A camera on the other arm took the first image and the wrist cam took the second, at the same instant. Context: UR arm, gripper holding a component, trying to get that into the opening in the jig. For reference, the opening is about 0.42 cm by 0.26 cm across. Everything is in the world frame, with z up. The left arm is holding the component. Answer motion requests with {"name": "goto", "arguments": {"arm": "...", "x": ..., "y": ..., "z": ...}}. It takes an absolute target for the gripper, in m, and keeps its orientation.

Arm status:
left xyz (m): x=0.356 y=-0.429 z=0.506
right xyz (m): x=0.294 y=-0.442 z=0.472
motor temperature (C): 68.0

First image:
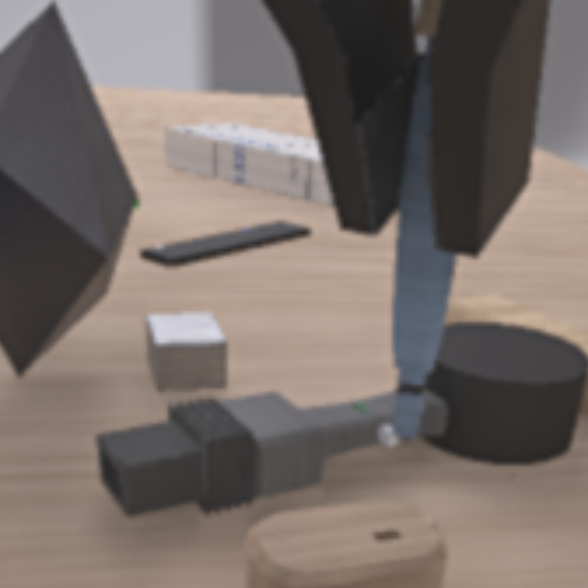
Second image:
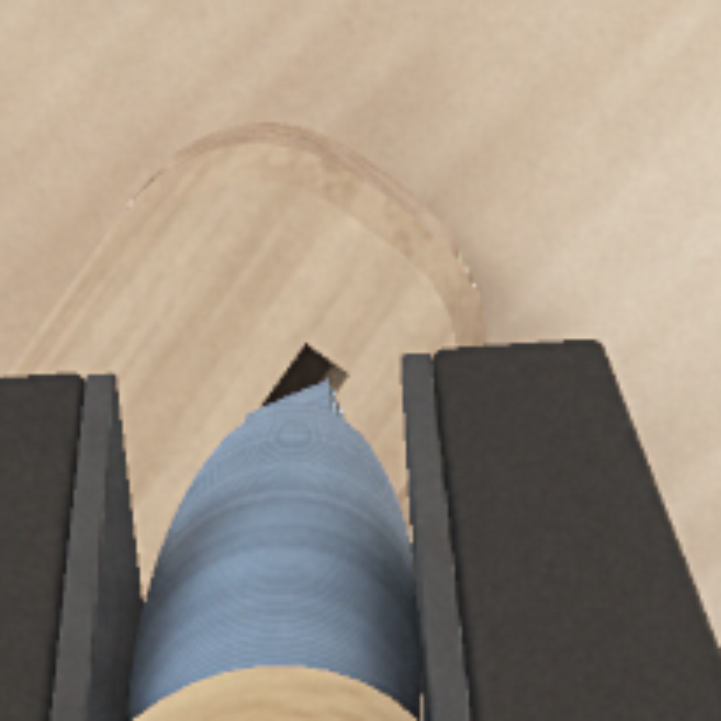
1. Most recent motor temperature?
68.0 C
